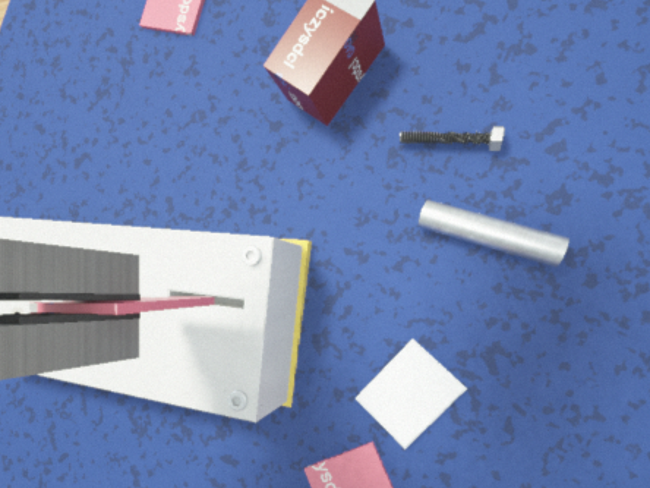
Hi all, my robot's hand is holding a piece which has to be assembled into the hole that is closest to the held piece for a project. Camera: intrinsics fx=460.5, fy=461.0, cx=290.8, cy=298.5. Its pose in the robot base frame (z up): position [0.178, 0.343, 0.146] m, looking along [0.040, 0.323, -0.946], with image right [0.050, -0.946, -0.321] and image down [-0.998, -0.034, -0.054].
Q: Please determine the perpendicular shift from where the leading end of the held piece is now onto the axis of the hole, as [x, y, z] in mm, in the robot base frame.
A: [0.0, -0.1, 0.0]
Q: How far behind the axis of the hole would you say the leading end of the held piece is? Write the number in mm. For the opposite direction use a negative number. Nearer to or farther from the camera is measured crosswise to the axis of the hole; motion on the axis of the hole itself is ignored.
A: 0.1
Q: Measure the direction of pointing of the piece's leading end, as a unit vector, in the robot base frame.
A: [0.10, -0.10, -0.99]
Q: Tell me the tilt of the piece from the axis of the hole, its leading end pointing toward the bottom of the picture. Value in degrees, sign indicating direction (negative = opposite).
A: -1
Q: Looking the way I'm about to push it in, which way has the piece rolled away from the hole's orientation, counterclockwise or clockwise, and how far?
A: Counterclockwise, 6°.
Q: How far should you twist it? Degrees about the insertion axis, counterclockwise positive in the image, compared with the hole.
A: -6
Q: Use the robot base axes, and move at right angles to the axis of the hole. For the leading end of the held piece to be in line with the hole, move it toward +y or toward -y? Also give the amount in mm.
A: 0.1 mm -y
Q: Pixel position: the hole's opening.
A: (204, 299)
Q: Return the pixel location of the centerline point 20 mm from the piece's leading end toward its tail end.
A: (116, 305)
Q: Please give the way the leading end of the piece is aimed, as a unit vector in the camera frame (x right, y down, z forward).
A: [0.42, -0.04, 0.91]
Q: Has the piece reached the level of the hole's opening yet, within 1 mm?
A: No
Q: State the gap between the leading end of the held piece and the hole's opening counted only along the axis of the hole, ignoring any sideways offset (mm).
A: 14.5
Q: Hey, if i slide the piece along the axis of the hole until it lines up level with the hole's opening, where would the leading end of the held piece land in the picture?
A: (204, 299)
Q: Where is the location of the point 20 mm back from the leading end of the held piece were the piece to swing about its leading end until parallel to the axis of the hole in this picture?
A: (123, 303)
